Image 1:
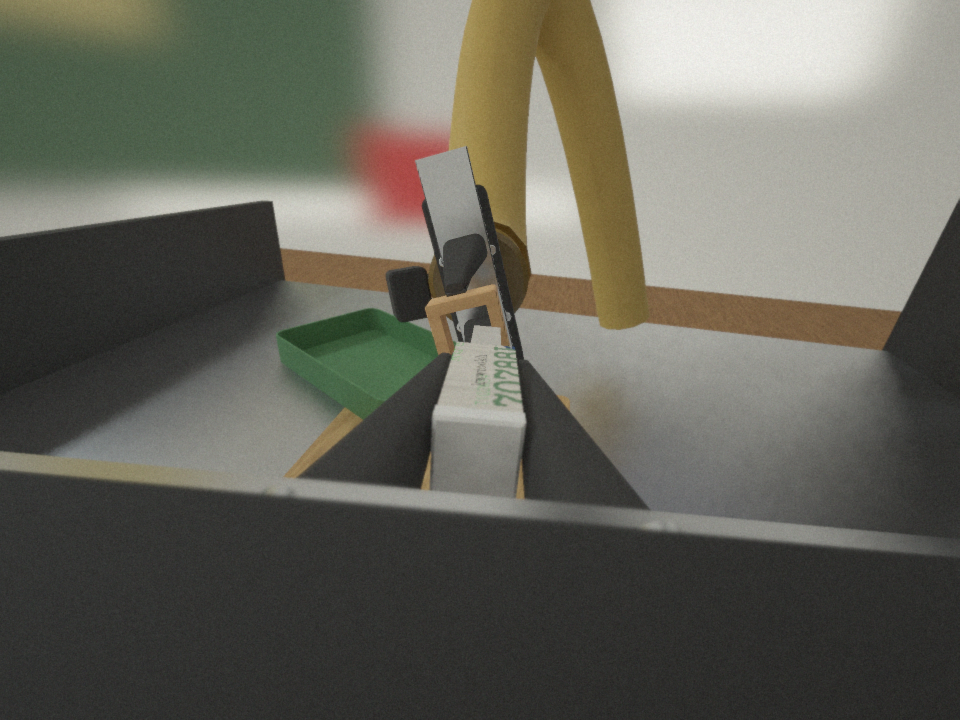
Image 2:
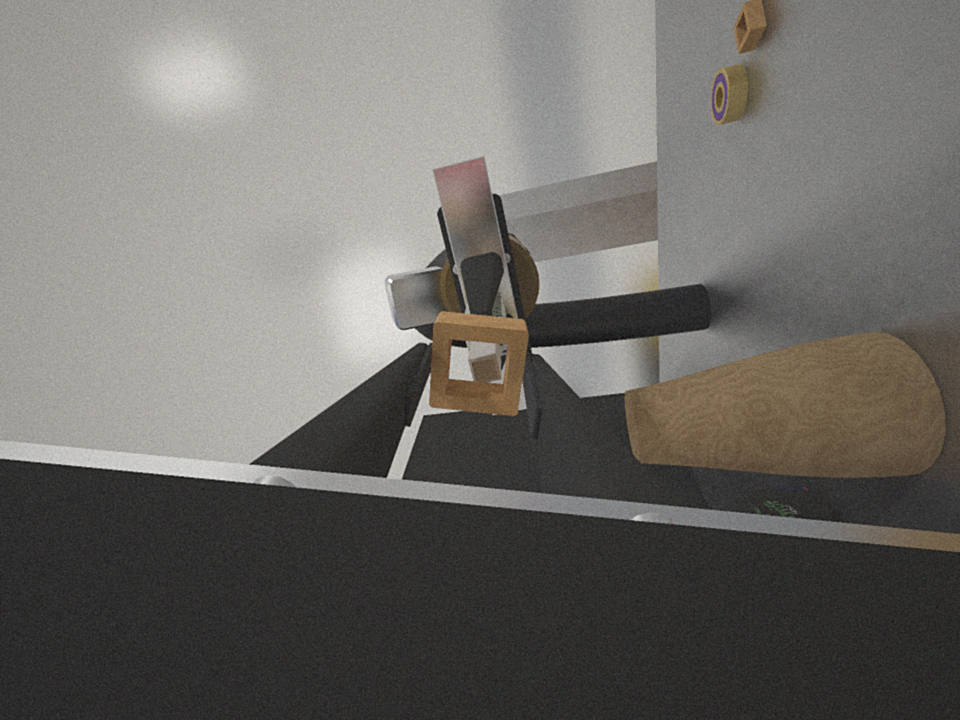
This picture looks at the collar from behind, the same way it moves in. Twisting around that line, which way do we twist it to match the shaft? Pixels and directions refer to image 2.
Counterclockwise.
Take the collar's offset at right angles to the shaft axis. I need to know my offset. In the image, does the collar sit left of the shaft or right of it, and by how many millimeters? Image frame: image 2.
Left of it, 2.1 mm
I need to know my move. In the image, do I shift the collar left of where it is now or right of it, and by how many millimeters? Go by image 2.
Right of it, 2.1 mm
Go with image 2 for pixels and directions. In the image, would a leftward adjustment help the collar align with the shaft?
No
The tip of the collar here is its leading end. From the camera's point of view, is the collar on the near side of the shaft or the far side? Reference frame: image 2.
The near side.
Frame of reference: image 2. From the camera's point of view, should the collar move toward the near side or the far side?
Toward the far side.
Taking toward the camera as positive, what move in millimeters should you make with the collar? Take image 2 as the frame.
-5.5 mm
